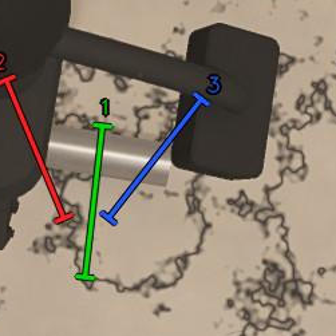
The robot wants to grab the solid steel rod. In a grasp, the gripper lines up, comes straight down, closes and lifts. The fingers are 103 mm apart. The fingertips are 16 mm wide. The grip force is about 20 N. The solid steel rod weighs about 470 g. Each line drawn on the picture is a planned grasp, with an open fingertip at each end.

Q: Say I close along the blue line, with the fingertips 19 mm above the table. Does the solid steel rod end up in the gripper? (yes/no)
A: no
